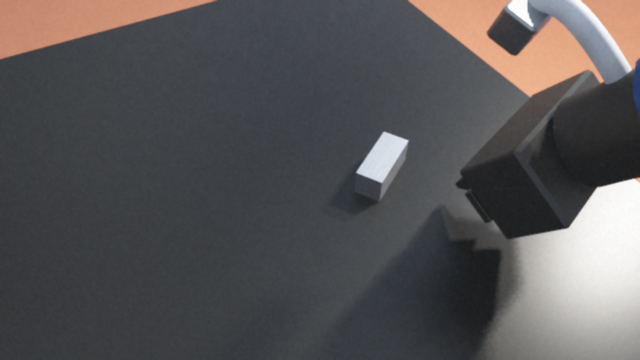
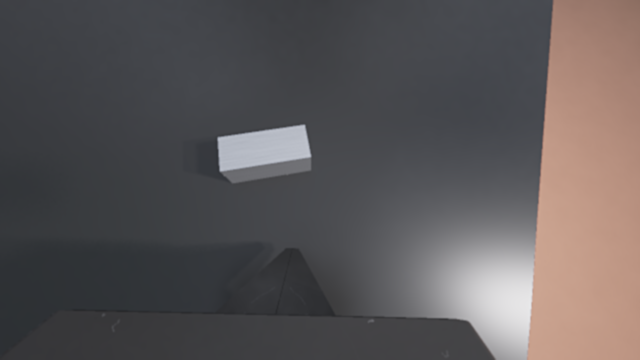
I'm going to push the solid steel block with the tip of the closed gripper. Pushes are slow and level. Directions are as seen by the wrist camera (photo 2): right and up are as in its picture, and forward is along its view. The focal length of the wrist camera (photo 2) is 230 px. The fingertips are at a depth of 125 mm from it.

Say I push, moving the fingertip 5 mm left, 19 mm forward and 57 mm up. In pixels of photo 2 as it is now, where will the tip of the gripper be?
(288, 150)

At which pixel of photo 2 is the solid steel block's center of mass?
(267, 155)

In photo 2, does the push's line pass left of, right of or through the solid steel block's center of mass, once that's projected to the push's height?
Right of it

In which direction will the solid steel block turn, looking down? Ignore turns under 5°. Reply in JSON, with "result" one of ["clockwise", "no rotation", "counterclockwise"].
{"result": "counterclockwise"}

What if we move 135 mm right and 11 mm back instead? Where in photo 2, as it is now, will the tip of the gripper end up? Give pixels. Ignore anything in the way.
(562, 257)

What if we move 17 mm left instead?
(261, 250)
